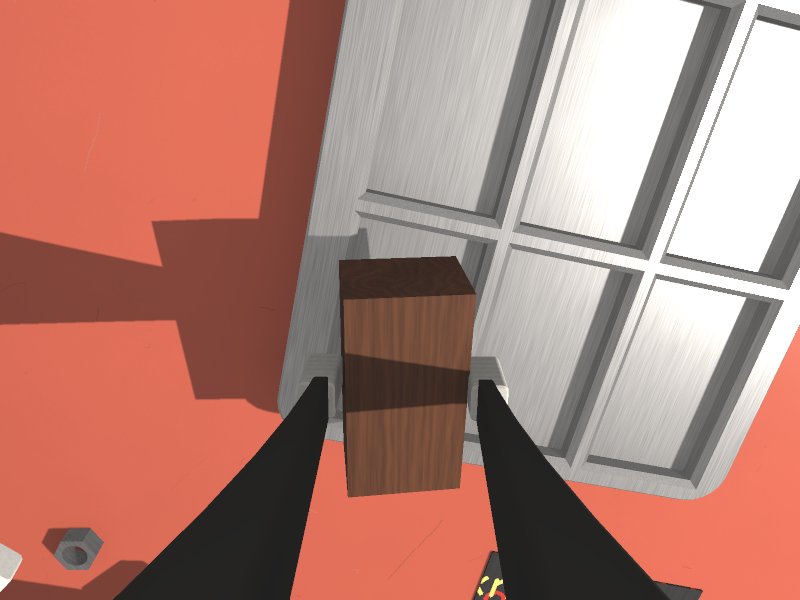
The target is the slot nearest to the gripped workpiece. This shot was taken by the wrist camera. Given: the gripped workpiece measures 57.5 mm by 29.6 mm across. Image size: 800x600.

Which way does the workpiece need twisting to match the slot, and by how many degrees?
Clockwise, 12°
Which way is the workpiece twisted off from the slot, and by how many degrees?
Counterclockwise, 12°
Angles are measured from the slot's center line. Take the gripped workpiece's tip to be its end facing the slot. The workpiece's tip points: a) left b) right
a
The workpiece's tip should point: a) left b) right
b
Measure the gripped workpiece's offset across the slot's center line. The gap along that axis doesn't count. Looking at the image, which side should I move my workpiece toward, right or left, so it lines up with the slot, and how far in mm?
Right, 2 mm
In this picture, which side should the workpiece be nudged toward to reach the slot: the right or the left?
It should be nudged toward the right.
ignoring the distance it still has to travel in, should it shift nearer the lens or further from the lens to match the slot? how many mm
further from the lens, 1 mm
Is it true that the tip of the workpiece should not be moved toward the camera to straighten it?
Yes
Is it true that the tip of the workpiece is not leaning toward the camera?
No
